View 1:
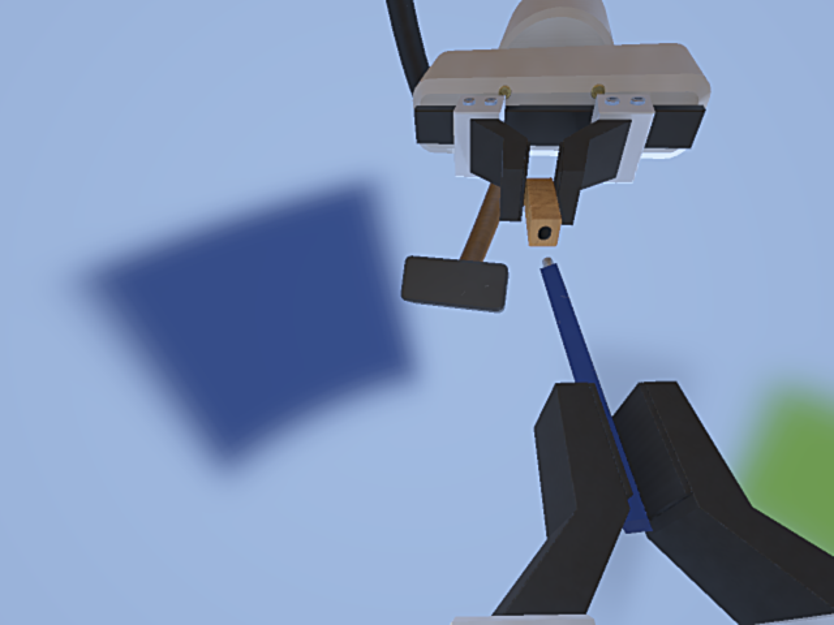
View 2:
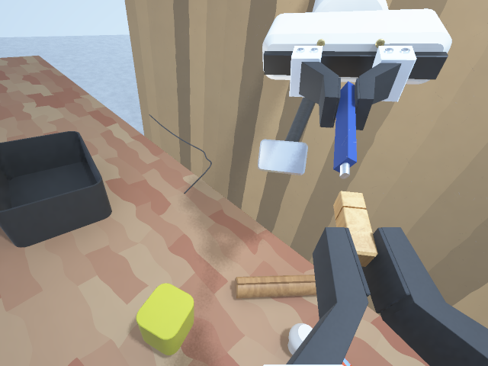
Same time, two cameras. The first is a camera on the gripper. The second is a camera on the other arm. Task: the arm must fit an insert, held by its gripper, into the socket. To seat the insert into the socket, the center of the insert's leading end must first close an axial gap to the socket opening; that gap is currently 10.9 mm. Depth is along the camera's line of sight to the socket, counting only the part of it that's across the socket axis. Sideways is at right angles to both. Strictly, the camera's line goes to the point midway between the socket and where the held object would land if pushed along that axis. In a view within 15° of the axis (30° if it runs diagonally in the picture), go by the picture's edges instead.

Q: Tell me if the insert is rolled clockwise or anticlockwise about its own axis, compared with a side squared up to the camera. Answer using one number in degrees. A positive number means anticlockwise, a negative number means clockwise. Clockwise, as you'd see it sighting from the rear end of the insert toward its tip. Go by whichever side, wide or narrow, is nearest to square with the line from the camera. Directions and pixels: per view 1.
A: 2

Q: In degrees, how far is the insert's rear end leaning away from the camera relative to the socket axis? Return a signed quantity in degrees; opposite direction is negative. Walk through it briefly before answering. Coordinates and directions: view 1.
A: Tip at (547, 262)
50 mm back along its center line: (607, 439)
If it were straight, that would be at (573, 432)
The difference has a component of 11.6 px further from the camera
At about 2.58 px/mm, that's 11.6 / 2.58 = 4.5 mm
Its rear end leans asin(4.5 / 50) = 5° that way, so its tip points nearer to the camera
So: 5

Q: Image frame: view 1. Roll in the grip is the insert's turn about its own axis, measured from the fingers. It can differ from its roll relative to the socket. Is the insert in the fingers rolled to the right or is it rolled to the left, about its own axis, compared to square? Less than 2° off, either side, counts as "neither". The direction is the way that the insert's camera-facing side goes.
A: Left

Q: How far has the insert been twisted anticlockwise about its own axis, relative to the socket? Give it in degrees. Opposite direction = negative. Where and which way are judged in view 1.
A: 23

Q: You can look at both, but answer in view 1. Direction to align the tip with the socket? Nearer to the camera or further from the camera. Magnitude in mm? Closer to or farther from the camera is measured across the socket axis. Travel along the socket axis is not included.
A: Nearer, 1.7 mm
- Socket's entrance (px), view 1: (544, 233)
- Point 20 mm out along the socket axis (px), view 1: (552, 280)
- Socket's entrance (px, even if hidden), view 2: (347, 199)
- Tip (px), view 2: (344, 175)
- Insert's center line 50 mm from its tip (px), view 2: (345, 104)
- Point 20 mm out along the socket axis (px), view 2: (340, 163)
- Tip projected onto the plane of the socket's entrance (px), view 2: (348, 197)
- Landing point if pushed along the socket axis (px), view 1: (543, 238)

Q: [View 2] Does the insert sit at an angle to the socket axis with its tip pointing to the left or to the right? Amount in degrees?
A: Left, 8°
